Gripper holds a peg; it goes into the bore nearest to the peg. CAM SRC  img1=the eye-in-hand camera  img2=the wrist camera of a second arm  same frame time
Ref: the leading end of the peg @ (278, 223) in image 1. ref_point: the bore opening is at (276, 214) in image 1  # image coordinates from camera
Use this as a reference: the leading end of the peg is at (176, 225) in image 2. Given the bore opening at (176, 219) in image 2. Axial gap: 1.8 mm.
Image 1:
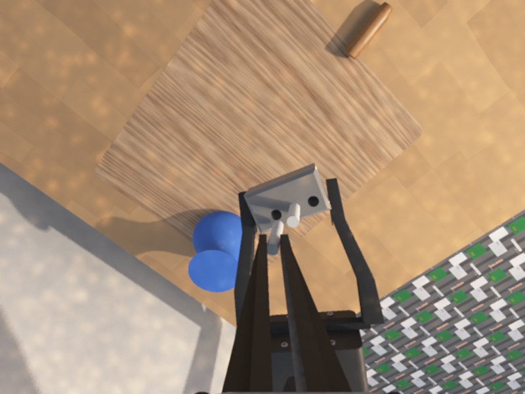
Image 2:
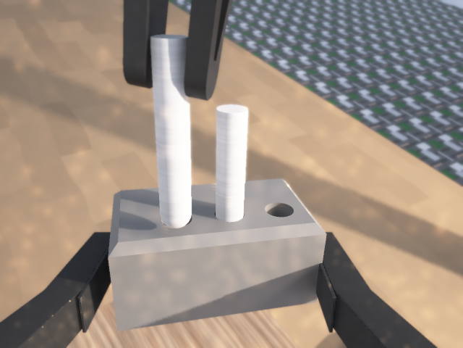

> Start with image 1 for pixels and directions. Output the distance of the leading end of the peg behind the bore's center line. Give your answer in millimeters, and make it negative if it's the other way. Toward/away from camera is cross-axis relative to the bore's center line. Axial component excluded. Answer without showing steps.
5

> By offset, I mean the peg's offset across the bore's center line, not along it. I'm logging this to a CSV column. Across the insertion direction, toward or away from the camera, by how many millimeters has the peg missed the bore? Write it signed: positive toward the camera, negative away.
-5

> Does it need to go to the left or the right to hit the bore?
left

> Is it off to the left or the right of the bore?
right
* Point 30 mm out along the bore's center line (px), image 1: (271, 230)
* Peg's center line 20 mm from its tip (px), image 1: (275, 234)
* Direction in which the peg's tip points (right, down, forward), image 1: [0.13, -0.26, 0.96]
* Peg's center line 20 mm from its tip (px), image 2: (173, 146)
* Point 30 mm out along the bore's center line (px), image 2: (172, 101)
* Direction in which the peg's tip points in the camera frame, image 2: [-0.03, 0.91, 0.42]
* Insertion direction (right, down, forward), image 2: [-0.03, 0.91, 0.42]
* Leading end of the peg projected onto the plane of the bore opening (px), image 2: (176, 232)
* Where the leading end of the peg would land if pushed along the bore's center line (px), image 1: (278, 223)
